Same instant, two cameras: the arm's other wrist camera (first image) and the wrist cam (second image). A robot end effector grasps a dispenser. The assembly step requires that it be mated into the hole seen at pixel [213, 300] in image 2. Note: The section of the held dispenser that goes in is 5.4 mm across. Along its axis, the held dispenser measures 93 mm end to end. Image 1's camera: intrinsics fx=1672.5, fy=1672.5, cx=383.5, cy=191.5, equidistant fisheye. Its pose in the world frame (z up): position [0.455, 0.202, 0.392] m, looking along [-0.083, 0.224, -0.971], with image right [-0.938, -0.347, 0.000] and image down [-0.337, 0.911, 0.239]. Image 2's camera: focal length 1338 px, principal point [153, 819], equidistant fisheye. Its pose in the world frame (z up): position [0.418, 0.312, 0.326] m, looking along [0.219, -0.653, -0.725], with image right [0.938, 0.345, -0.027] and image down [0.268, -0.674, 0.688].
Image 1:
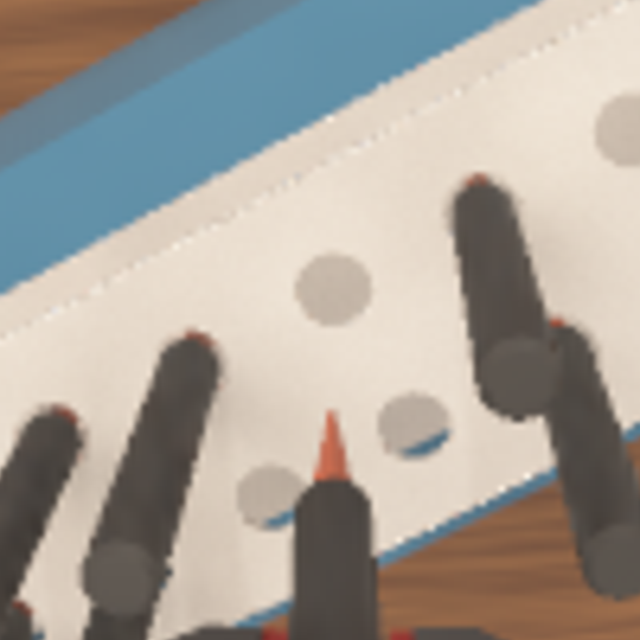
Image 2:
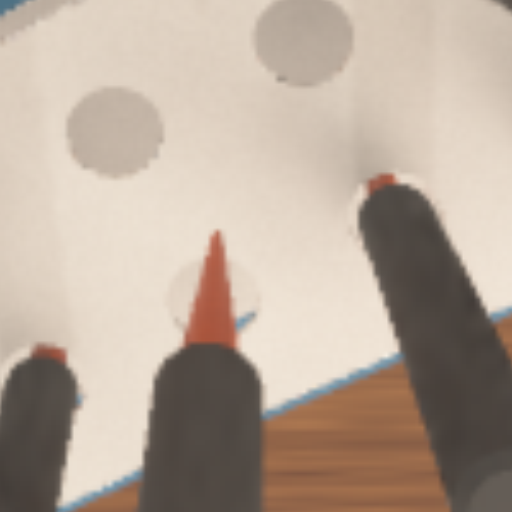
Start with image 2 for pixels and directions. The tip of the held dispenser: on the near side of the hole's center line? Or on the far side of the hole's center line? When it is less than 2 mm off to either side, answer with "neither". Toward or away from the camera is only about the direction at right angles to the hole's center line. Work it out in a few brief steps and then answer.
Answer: Image 2: tip at [217, 235], hole at [213, 300]
Image 1: tip at [331, 413], hole at [333, 290]
Let g be the gap along the axis, d the offset away from image 2's camera, and s the offset to the right in image 2
s ≈ 0.6 mm
In image 2 it looks -6.3 mm out along the axis: 0.36 g + 0.93 d - 0.01 s = -6.3
In image 1 it looks 15.0 mm out along the axis: 0.3 g - 0.94 d + 0.15 s = 15.0
Solving: g = 12.9 mm, d = -11.8 mm
Answer: near side
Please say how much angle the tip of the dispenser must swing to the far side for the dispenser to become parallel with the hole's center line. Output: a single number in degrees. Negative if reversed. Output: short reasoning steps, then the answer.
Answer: Tip at [217, 235]
30 mm back along its center line: [208, 375]
If it were straight, that would be at [222, 360]
The difference has a component of 15.3 px to the far side
At about 11.86 px/mm, that's 15.3 / 11.86 = 1.3 mm
Its tail end leans asin(1.3 / 30) = 2° that way, so its tip points to the near side
Answer: 2
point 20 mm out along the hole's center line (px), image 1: [328, 341]
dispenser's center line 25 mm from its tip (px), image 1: [332, 487]
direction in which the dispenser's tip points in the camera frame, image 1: [-0.03, -0.19, 0.98]
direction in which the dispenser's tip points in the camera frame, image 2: [0.06, -0.72, 0.69]
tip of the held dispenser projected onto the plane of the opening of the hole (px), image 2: [215, 197]
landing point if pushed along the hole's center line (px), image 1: [334, 377]
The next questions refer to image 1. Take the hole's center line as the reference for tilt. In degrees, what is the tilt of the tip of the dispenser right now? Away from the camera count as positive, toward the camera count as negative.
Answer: +3°
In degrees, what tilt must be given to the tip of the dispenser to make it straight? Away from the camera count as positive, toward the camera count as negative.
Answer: -3°
